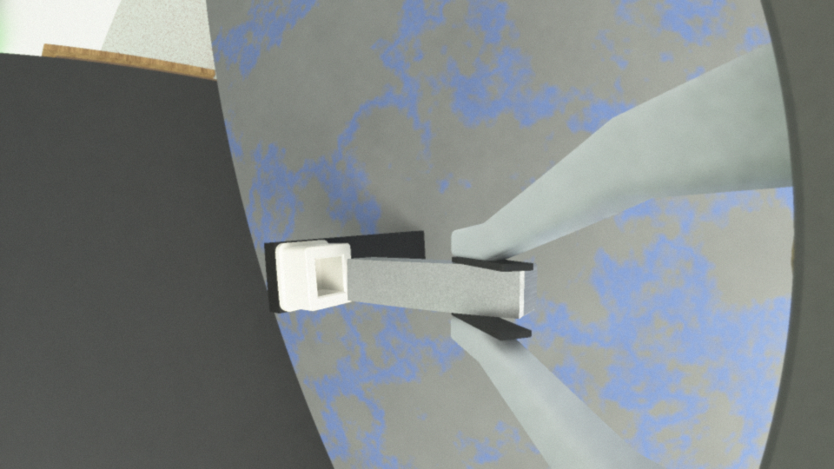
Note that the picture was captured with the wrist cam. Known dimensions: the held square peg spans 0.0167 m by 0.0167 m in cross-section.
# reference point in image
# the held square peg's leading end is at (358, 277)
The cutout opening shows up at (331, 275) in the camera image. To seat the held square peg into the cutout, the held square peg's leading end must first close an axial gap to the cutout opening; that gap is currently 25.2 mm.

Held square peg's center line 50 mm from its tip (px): (467, 285)
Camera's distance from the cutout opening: 19.9 cm
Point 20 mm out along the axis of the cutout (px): (362, 277)
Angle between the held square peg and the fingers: 42°
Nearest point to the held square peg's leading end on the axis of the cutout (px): (370, 277)
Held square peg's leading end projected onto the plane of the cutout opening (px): (319, 275)
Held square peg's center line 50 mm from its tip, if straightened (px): (464, 282)
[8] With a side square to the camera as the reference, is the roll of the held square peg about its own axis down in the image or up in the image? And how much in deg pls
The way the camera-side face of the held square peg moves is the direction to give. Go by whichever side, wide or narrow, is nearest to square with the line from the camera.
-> Down, 8°
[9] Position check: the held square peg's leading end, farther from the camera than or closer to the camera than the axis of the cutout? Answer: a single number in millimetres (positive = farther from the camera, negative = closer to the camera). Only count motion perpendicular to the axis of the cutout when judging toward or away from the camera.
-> -7.6
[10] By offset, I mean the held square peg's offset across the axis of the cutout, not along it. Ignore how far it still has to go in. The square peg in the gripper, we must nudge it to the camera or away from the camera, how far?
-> Away from the camera, 7.6 mm.
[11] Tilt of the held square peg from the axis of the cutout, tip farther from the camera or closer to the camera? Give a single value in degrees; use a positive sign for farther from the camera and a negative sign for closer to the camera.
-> -3
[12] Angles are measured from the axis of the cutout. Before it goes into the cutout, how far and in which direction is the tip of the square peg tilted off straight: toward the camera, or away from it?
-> 3° toward the camera
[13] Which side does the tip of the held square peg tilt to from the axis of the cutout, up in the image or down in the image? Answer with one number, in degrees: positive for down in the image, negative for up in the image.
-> -1
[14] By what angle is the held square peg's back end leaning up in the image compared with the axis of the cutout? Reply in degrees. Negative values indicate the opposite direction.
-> -1
